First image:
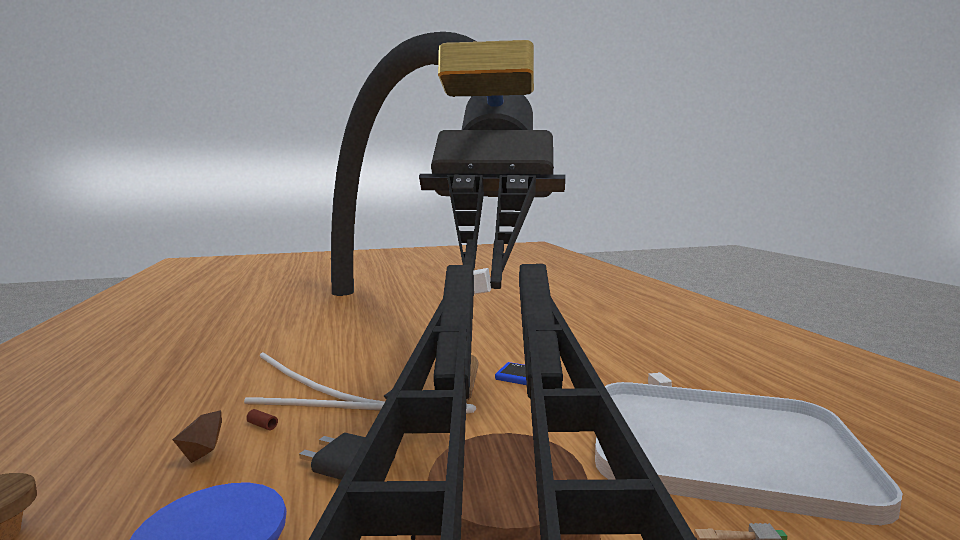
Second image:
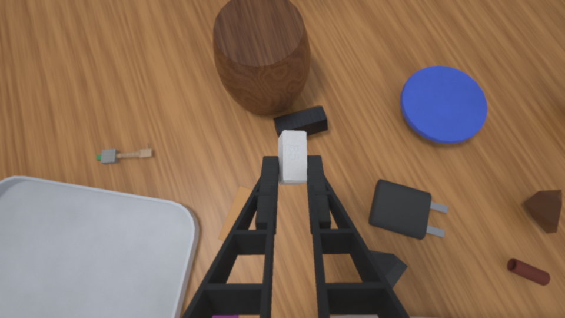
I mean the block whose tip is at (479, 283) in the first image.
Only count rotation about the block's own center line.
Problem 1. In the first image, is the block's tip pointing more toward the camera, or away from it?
Toward
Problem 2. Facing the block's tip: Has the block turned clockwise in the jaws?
No
